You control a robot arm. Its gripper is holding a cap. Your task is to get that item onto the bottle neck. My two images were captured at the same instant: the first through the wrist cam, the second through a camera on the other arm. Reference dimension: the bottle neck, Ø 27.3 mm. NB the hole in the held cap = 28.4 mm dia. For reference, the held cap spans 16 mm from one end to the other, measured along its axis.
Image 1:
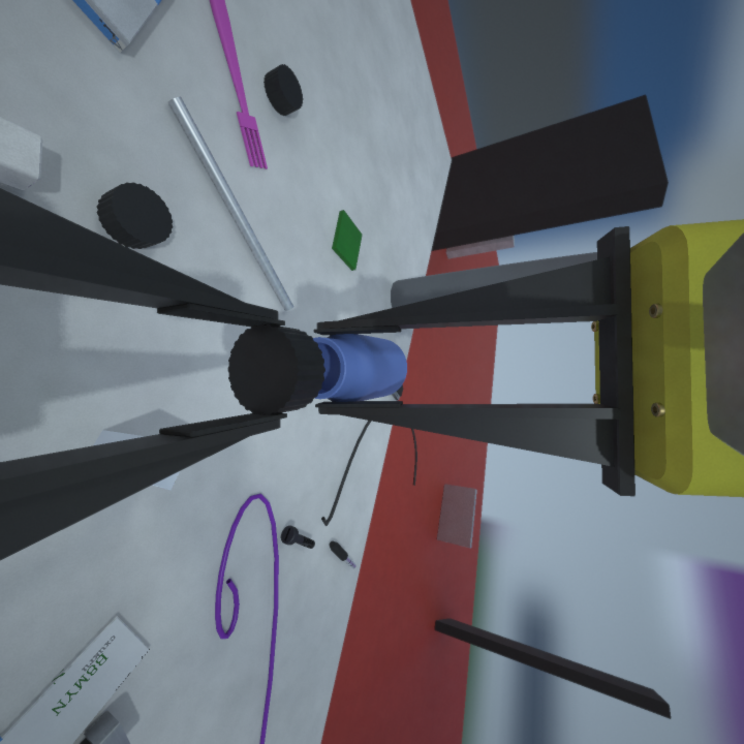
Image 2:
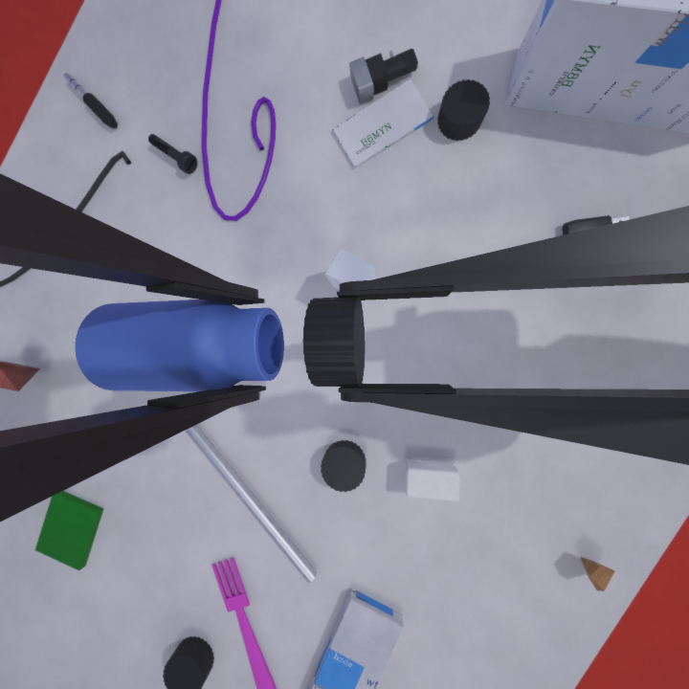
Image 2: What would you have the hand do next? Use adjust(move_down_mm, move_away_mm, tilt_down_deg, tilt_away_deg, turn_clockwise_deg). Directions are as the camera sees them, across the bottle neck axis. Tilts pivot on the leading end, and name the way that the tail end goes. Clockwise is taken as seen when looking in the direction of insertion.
adjust(0.4, -1.9, 0, 0, 0)
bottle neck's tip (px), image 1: (318, 368)
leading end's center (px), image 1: (290, 369)
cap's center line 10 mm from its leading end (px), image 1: (273, 369)
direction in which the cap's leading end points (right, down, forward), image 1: [0.43, -0.01, 0.90]
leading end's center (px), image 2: (316, 342)
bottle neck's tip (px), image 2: (271, 344)
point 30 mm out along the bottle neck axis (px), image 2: (350, 342)
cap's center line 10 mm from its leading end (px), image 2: (342, 341)
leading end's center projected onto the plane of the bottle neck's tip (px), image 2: (273, 343)
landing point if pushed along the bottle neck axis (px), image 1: (314, 369)
